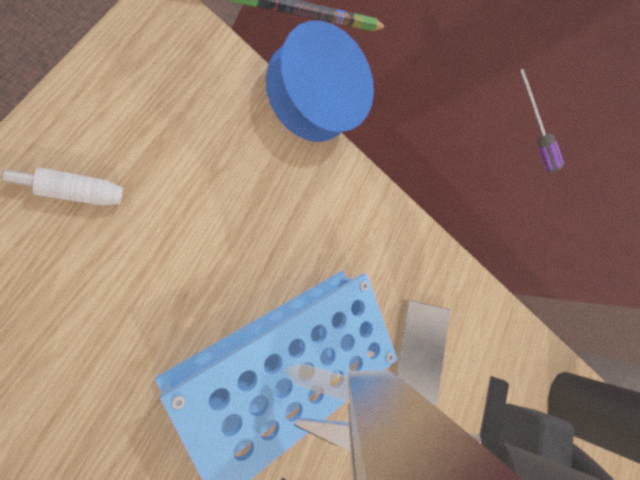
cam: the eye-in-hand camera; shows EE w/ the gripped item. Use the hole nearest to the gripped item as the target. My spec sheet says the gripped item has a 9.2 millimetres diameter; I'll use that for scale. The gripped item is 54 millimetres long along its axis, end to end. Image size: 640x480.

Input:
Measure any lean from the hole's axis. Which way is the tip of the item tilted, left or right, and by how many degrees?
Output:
Left, 22.8 degrees

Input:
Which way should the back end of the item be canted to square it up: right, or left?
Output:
It should be canted left.

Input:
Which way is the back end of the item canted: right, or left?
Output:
It's canted right.

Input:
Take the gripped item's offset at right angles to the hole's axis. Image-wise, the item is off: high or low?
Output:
High

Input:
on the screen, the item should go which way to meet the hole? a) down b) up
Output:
a

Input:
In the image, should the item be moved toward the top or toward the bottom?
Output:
Bottom

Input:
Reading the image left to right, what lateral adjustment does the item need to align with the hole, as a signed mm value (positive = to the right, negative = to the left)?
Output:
-1.4 mm

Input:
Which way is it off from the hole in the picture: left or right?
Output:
Right

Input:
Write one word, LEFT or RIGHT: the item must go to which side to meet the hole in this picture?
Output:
LEFT
